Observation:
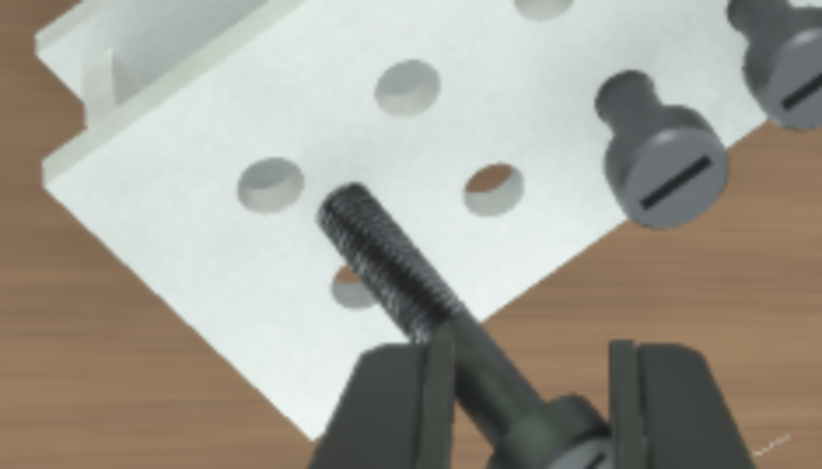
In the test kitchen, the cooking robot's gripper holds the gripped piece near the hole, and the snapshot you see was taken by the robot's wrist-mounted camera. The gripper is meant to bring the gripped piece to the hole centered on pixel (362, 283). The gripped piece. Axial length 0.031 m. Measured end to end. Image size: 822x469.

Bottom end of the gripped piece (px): [341, 205]
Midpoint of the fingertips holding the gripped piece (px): [531, 371]
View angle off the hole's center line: 41 degrees
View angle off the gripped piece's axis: 52 degrees
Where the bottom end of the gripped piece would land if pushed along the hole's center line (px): [336, 187]
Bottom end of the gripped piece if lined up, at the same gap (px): [368, 302]
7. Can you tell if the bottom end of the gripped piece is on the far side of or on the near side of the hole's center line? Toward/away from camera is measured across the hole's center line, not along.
Near side
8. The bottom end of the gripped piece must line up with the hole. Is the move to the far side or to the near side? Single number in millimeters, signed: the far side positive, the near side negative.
10
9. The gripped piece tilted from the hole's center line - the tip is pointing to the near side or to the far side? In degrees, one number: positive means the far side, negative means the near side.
-12
